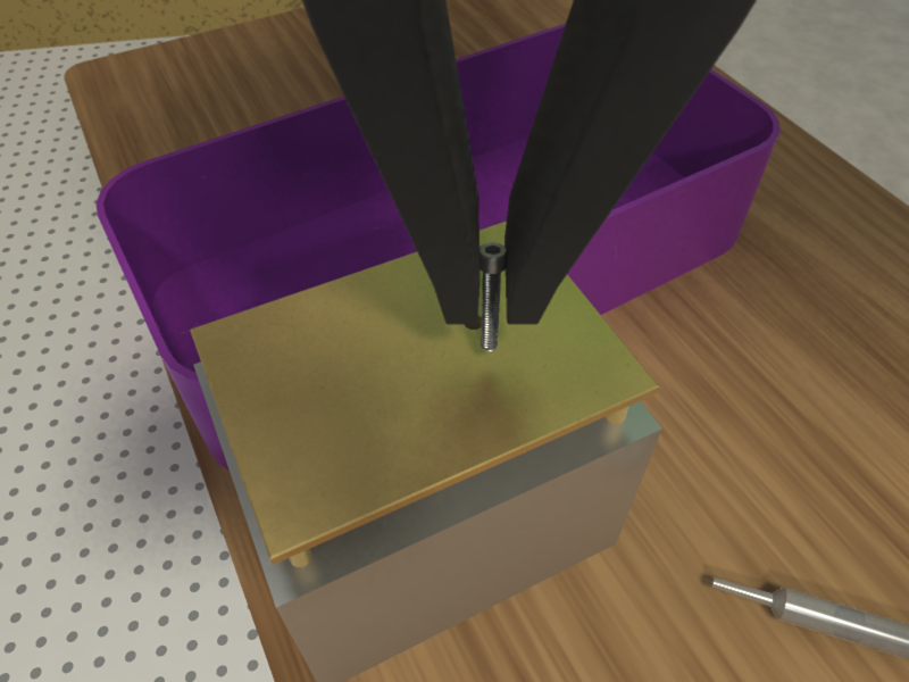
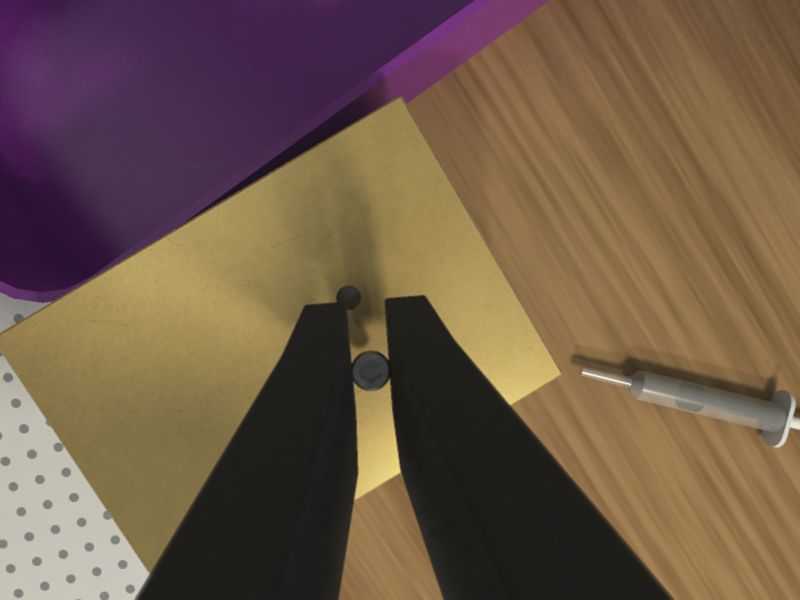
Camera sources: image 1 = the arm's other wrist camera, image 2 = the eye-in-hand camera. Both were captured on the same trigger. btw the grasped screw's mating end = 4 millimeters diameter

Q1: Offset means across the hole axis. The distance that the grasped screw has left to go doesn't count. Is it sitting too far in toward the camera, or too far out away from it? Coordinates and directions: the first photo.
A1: Too far in toward the camera
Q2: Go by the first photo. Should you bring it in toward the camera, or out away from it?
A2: Out away from it
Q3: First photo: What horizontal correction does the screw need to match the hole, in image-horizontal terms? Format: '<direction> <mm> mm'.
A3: left 3.9 mm
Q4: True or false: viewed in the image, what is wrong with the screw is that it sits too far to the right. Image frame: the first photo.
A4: True
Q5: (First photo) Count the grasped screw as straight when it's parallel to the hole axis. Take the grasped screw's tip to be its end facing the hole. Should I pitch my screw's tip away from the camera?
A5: Yes.
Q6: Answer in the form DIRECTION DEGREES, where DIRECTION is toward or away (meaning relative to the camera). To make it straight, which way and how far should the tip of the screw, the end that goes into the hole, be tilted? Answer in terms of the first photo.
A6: away 8
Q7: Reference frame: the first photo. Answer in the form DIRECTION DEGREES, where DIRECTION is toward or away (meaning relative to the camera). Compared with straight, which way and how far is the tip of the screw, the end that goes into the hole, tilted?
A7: toward 8
